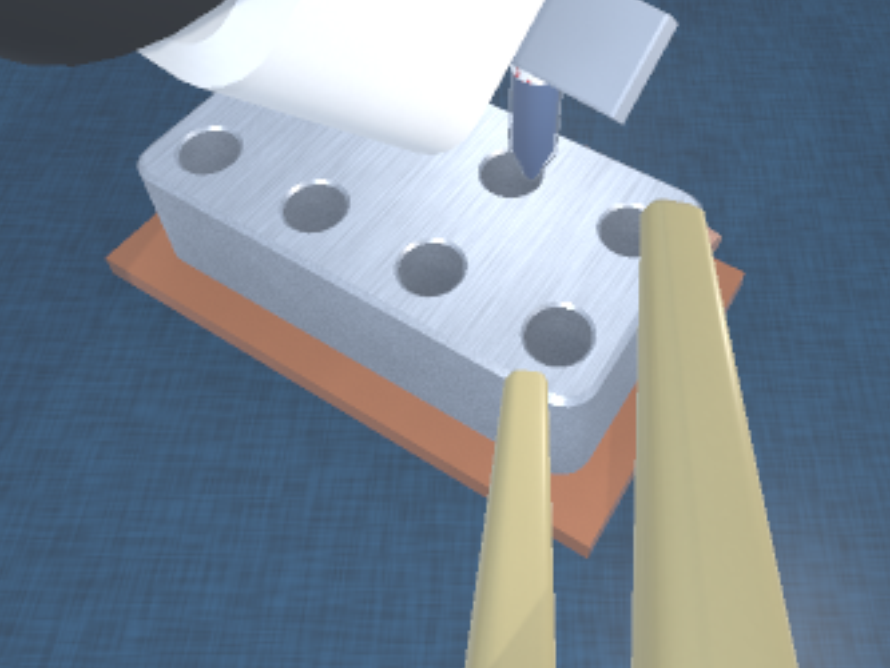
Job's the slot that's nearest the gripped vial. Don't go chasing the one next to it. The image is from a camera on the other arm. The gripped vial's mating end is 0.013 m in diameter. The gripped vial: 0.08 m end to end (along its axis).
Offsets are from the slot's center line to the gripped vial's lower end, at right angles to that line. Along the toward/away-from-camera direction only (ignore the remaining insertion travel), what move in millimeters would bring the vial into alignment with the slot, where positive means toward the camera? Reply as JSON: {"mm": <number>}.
{"mm": -5}
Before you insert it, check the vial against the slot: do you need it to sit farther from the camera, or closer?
Farther
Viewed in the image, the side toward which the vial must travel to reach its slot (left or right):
Left
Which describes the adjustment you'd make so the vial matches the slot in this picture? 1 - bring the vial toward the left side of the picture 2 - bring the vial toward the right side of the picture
1
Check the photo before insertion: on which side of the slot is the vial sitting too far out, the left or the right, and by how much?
The right, 5 mm
